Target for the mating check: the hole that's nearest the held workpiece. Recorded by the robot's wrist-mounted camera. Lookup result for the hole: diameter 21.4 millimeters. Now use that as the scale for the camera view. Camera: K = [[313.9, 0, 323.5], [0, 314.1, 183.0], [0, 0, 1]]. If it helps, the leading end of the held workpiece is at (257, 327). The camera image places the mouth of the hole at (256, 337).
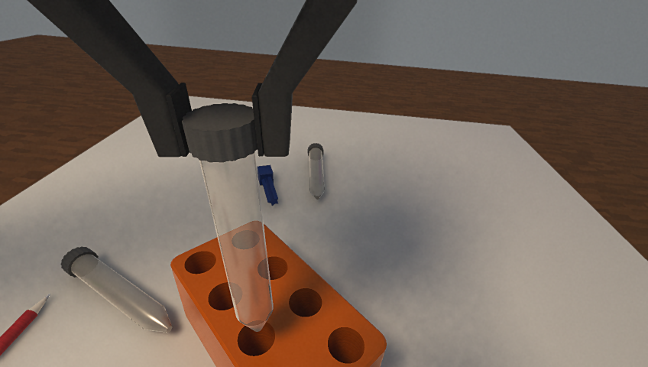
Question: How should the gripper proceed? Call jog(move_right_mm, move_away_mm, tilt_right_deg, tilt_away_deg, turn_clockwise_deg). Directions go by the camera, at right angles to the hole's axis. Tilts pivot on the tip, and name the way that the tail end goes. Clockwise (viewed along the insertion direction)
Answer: jog(-1.2, 2.5, 3, 0, 0)

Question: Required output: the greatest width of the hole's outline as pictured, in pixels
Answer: 39 px

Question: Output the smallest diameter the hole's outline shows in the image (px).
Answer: 34 px

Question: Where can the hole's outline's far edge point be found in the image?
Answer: (254, 320)

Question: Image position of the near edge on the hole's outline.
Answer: (258, 355)

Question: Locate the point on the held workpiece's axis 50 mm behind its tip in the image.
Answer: (246, 265)

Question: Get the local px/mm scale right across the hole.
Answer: 1.8

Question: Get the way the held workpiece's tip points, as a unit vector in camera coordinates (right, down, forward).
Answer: [-0.02, 0.83, 0.56]

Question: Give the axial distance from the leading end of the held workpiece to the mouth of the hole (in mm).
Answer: 13.2 mm

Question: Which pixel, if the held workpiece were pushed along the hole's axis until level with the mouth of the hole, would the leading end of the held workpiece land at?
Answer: (259, 340)
